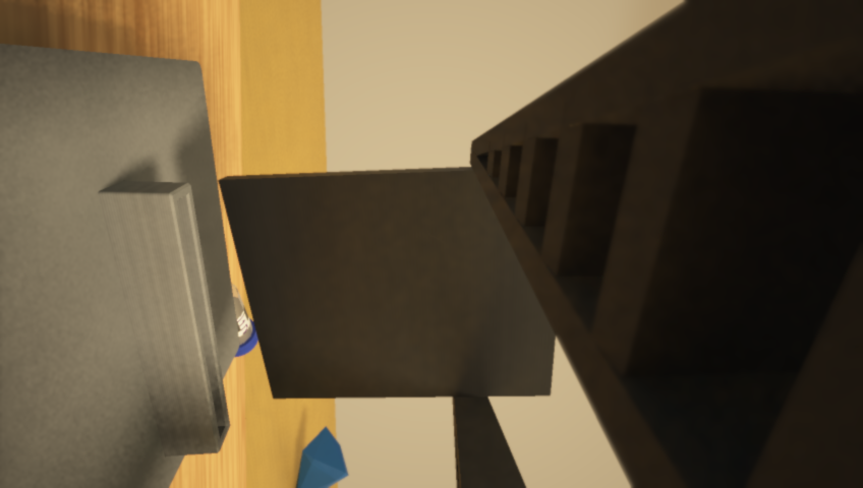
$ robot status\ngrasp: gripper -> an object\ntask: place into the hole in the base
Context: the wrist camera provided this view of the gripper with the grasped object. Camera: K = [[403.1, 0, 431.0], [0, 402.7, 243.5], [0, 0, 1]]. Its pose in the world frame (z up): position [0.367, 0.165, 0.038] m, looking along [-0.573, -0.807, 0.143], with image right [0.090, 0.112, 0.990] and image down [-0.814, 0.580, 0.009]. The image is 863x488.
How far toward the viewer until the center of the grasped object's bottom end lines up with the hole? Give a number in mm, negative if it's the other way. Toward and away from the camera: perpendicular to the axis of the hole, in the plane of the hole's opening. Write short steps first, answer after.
Leading end at [251, 298], hole at [206, 330]
Gap along the axis ≈ 6.4 mm
Pushed straight in, it lands at [221, 298]
Its miss has a component of 12.4 px away from the viewer
Scale that way ≈ 1.81 px/mm
Offset = 12.4 / 1.81 = 6.9 mm
Final answer: +6.9
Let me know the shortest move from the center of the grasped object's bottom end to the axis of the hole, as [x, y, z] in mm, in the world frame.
[0.1, 9.5, 0.0]
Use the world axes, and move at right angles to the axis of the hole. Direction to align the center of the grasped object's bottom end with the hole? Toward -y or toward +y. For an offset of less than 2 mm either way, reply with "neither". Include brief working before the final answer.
Move toward the bottom of the picture ≈ 6.7 mm, along [-0.71, 0.71, 0.00]
Move away from the viewer ≈ -6.8 mm, along [-0.71, -0.71, 0.00]
y: 6.7 × 0.71 + -6.8 × -0.71 = 9.6 mm
Final answer: +y
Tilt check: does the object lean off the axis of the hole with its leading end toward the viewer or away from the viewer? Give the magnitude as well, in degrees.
11 deg away
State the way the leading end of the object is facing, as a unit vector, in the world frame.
[-0.14, -0.13, -0.98]
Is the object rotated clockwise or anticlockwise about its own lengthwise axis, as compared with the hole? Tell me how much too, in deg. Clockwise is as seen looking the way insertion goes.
0 deg
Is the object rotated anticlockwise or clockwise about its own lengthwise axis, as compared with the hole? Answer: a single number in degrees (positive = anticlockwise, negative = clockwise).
0
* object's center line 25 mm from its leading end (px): [362, 295]
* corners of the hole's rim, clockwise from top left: [178, 201], [188, 195], [227, 425], [221, 440]
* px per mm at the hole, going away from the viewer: 2.0
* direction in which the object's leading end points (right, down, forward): [-1.00, 0.03, 0.05]
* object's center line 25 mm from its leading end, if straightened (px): [364, 297]
